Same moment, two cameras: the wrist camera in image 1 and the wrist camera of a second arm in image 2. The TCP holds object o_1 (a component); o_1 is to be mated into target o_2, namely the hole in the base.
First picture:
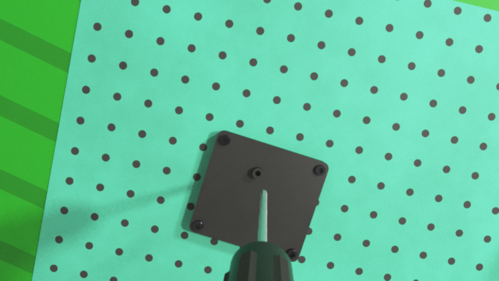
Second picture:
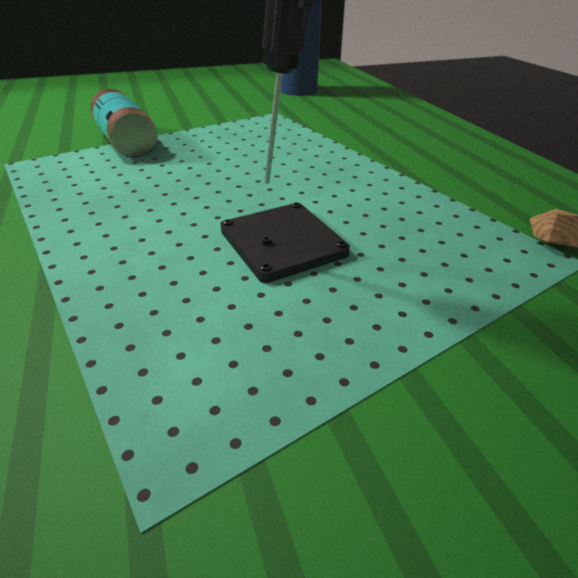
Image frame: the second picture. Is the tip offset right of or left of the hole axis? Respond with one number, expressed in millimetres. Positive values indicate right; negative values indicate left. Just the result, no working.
1.0

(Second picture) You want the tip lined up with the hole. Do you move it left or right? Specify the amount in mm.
Left, 1.0 mm

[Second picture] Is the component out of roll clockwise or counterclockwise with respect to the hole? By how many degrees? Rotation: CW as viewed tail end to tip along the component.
Can't tell exactly from this view: probably between 5° clockwise and 38° counterclockwise. I'd look again from closer, or from another side.

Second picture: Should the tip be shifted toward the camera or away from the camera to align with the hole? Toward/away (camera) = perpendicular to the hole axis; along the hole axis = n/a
Toward

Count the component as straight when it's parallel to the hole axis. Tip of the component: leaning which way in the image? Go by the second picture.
Left

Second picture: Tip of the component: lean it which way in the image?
Right

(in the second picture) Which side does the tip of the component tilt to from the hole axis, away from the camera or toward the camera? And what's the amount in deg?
Toward, 1°

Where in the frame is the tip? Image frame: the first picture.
(263, 192)

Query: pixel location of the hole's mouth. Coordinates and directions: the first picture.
(257, 173)

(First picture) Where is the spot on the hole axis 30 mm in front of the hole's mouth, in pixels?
(260, 183)

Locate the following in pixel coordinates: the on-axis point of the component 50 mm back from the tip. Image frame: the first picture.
(262, 240)

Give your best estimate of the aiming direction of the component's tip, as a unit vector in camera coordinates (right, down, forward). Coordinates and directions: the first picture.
[0.06, -0.20, 0.98]

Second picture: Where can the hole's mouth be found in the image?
(266, 238)

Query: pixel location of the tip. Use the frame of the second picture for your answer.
(266, 182)

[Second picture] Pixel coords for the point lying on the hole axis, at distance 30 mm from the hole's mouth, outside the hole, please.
(265, 198)

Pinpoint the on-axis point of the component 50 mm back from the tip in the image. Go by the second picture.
(276, 101)

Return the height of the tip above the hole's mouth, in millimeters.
39.9 mm

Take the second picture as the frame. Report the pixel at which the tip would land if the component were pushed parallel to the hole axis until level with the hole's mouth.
(268, 236)

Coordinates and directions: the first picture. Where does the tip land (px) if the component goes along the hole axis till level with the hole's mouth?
(259, 177)
